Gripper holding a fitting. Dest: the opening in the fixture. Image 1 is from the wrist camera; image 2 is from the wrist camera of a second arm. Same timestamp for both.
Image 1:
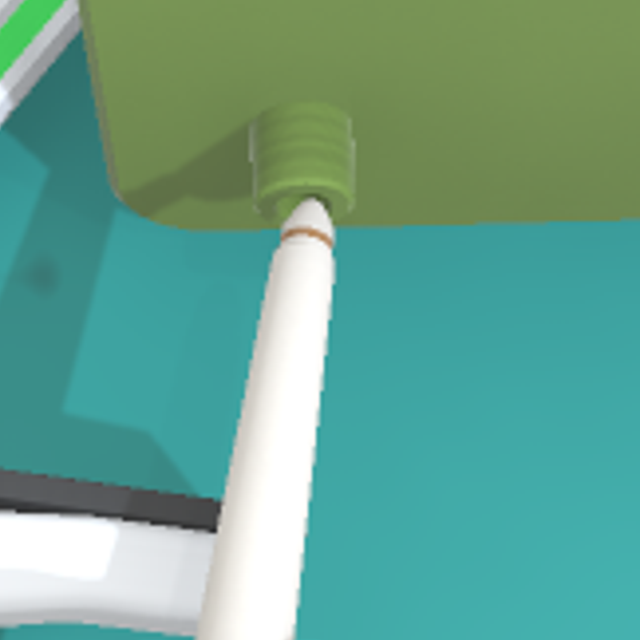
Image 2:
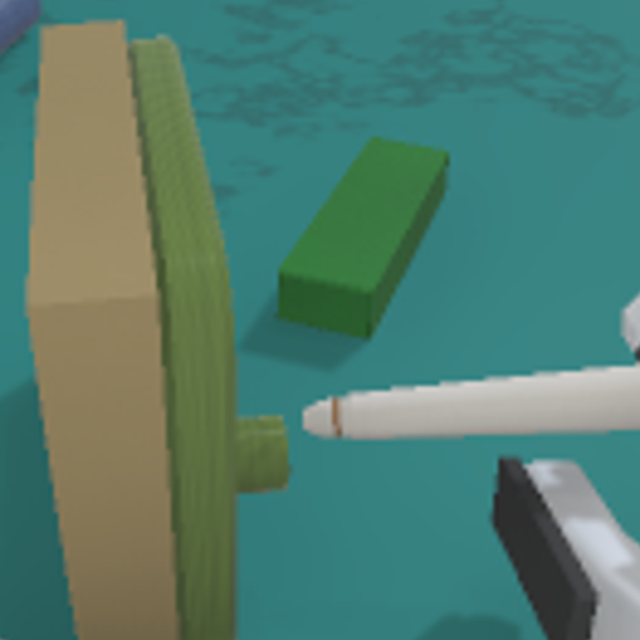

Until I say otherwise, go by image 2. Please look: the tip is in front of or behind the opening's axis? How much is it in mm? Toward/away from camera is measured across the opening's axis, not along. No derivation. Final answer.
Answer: 2.2 mm in front

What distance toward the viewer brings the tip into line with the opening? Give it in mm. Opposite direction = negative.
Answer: -2.2

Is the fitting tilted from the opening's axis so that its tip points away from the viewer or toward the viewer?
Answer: away

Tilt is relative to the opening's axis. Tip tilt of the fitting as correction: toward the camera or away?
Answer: As correction, the tip should be tilted 11.8° toward the camera.

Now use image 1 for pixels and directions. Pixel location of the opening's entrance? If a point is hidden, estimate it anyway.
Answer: (303, 207)

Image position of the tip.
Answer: (312, 207)

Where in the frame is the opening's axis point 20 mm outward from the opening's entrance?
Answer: (309, 432)

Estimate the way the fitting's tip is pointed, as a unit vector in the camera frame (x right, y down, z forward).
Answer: [0.15, -0.93, 0.33]

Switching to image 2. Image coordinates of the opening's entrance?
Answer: (284, 452)

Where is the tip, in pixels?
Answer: (302, 420)

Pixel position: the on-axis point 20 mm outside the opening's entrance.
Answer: (454, 438)

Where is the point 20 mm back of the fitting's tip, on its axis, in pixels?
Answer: (482, 407)

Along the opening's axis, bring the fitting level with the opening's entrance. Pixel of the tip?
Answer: (284, 421)

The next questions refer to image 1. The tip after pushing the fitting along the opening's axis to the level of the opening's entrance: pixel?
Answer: (311, 183)

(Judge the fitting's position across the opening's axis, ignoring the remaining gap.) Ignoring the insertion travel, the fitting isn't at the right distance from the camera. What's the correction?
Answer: Move it farther from the camera.

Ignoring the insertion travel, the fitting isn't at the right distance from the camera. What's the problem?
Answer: It's too close to the camera.
